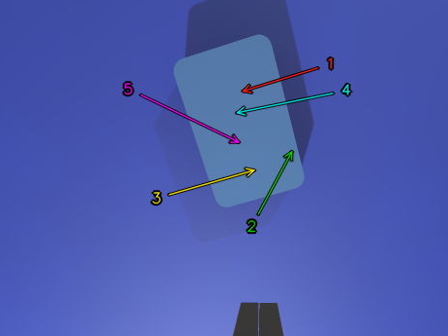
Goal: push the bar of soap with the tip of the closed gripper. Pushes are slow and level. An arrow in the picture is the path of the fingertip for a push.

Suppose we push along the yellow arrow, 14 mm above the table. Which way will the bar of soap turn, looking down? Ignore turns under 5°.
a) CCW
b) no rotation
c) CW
a
